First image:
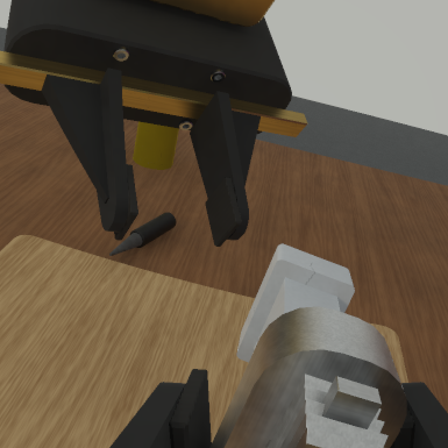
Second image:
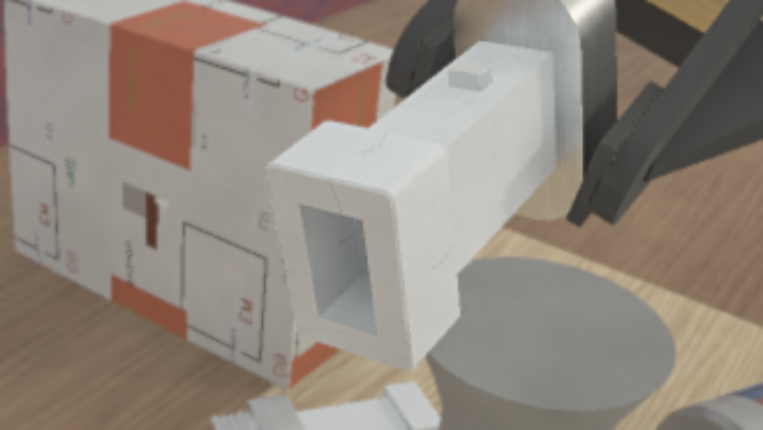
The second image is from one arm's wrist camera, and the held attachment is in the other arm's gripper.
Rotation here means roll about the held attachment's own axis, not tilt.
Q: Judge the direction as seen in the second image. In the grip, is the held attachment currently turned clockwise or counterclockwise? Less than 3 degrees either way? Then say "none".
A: counterclockwise

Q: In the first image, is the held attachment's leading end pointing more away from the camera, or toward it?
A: away
